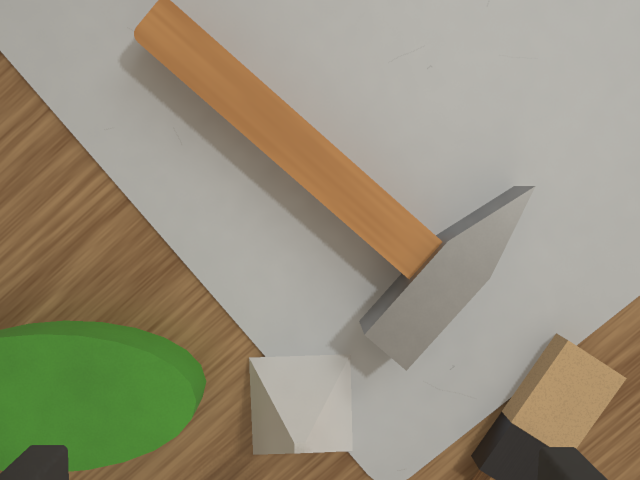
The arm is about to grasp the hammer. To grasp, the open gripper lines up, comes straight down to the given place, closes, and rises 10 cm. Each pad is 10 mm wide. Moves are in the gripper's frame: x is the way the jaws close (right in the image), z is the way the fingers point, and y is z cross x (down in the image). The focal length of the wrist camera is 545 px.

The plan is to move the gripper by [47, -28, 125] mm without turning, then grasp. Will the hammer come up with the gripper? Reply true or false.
true

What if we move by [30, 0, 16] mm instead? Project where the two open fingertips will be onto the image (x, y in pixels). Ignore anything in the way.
[219, 438] and [629, 440]
